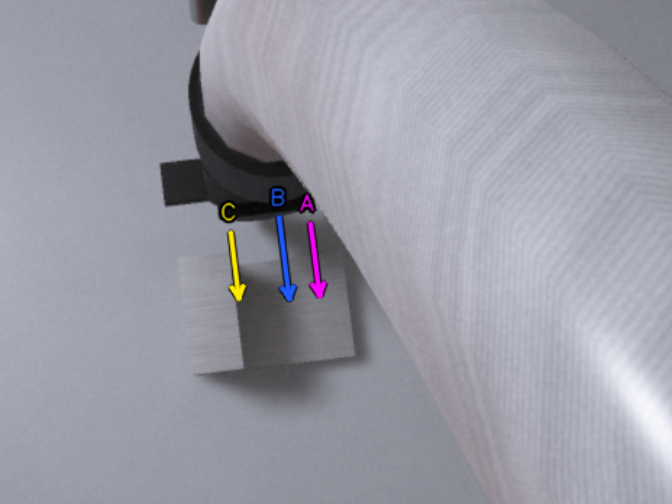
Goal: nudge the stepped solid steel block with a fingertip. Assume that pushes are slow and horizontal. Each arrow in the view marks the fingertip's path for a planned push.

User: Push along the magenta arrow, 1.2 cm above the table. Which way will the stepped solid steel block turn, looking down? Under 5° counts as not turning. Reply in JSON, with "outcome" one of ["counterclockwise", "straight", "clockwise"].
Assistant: {"outcome": "clockwise"}
